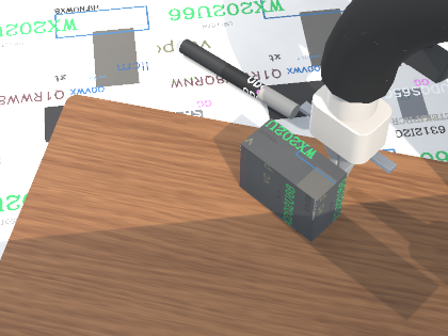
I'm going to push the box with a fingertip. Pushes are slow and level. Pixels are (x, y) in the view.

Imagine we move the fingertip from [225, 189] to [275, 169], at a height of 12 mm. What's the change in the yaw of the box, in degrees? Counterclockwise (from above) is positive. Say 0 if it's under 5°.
-43
